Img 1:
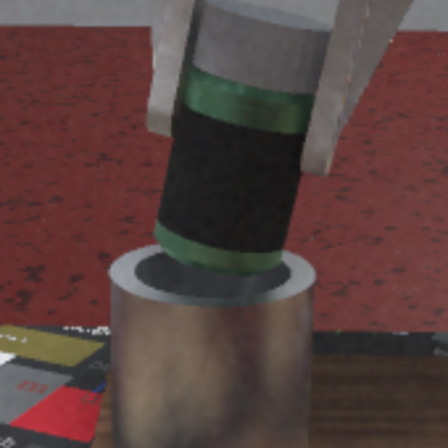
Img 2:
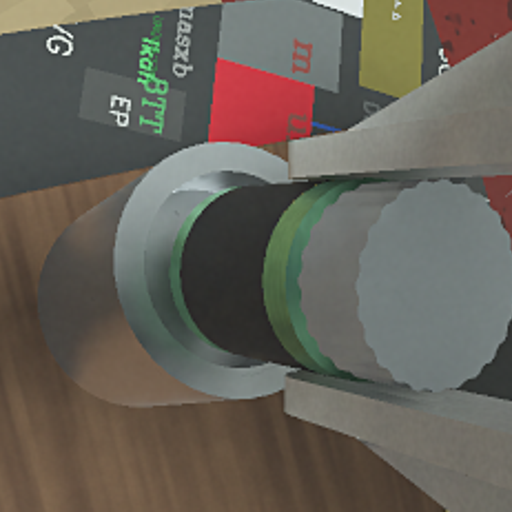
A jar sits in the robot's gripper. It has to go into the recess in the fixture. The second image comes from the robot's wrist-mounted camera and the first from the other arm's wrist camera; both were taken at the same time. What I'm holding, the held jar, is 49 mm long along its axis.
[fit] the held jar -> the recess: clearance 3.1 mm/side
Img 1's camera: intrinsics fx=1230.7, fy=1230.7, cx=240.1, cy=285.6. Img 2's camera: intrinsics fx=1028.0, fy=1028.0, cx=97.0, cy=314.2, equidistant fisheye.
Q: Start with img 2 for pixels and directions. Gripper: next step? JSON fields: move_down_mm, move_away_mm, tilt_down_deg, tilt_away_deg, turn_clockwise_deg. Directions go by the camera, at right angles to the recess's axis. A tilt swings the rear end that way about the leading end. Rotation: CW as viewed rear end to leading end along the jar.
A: {"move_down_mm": -0.4, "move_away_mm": 1.7, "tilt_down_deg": -11, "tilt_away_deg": 1, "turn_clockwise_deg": 0}
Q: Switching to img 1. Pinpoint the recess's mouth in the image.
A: (212, 270)
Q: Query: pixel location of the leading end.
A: (215, 255)
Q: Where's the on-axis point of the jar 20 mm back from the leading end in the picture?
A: (236, 161)
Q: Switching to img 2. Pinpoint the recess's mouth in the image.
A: (237, 268)
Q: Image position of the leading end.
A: (239, 269)
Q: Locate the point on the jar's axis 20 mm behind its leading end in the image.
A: (307, 275)
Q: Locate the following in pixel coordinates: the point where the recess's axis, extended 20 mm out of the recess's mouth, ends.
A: (296, 247)
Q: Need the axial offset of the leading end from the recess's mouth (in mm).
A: 3.9
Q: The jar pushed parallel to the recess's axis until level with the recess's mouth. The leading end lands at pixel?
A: (229, 273)
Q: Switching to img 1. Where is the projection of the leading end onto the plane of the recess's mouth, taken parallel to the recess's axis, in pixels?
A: (215, 273)
